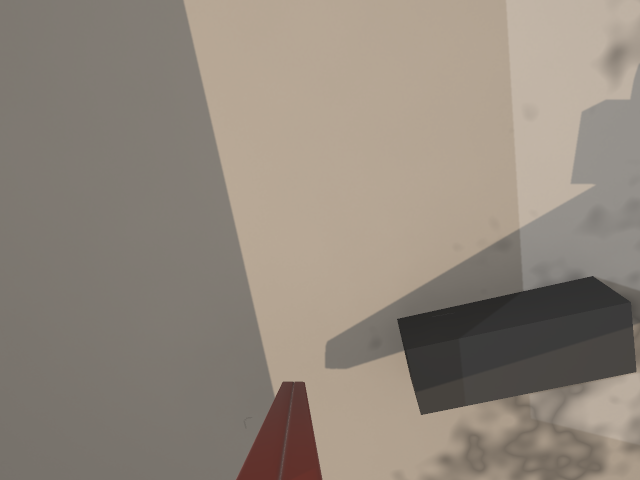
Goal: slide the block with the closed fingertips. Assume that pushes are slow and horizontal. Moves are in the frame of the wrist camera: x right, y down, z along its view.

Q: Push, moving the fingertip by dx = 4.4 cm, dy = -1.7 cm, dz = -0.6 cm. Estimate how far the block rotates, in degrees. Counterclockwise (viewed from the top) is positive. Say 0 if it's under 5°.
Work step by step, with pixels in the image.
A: The push goes from [294, 392] to [448, 340].
In the image, it goes mostly right.
The center of mass is at [509, 343].
The push's line passes above the center of mass.
Pushing right, above the center of mass, turns it clockwise.
Answer: -12

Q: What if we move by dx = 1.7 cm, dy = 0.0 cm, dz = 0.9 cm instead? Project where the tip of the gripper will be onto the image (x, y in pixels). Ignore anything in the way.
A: [348, 383]
